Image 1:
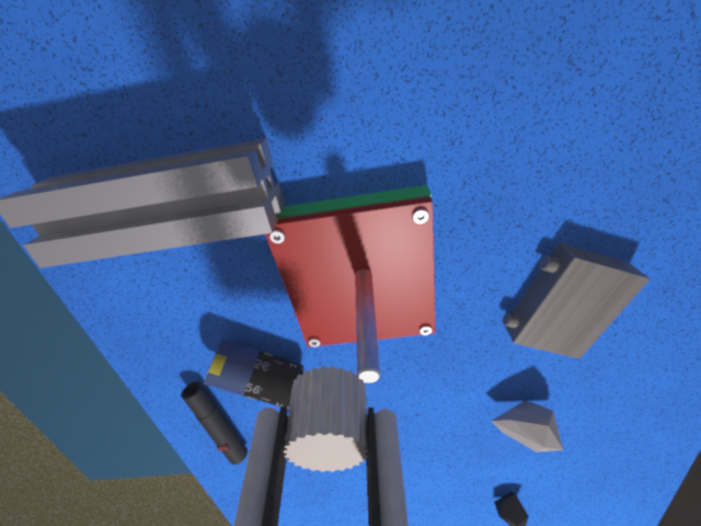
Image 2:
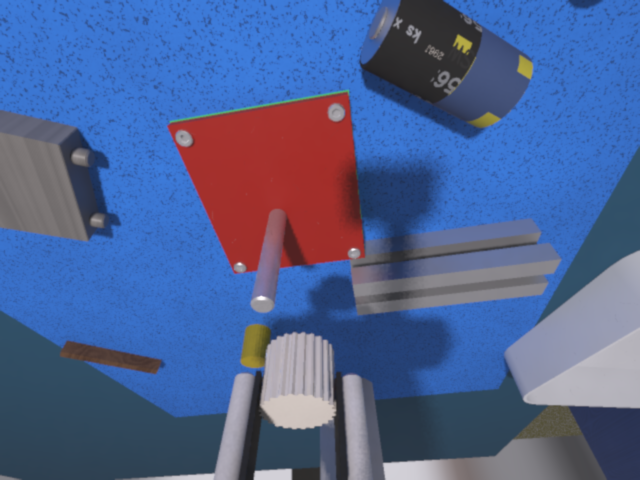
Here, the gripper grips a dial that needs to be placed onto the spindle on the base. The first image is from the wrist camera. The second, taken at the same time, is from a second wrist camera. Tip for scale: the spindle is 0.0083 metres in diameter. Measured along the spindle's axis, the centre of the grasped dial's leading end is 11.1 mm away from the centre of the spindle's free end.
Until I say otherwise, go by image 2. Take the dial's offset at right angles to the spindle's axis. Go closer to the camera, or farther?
Closer.
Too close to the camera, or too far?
Too far.
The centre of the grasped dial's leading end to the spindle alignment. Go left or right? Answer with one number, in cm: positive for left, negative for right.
1.47
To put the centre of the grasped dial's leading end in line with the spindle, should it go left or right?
Left
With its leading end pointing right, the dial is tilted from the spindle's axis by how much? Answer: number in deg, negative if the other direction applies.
0
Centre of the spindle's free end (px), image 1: (368, 377)
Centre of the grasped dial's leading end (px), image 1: (329, 388)
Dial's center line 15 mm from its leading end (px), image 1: (326, 436)
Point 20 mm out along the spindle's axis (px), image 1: (371, 433)
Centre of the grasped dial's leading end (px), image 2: (300, 352)
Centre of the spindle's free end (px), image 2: (262, 306)
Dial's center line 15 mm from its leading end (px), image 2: (298, 396)
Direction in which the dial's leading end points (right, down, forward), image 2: [0.00, -0.62, 0.79]
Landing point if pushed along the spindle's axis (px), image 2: (301, 325)
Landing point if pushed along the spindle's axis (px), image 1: (330, 358)
